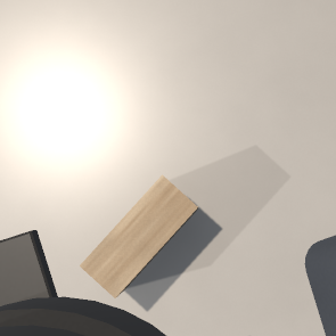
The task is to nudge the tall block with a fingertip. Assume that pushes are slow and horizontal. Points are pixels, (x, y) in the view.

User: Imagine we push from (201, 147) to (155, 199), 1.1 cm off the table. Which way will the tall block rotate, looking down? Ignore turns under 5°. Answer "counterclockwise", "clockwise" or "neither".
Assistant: counterclockwise
